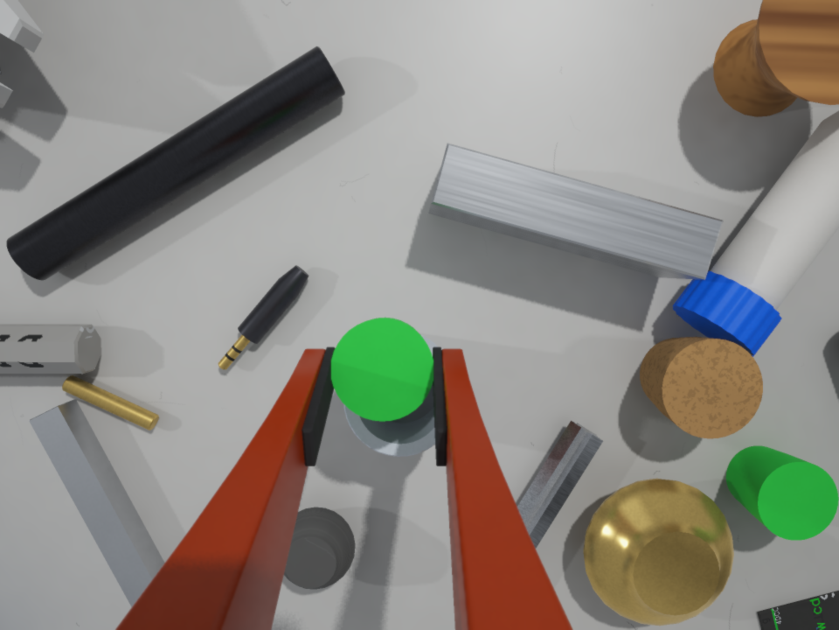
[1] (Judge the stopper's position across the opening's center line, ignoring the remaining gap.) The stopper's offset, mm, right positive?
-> -3.6 mm

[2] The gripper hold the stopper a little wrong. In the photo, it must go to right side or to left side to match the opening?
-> Right side

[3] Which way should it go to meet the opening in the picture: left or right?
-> Right

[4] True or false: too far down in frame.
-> False

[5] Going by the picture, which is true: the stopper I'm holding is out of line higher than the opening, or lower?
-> higher
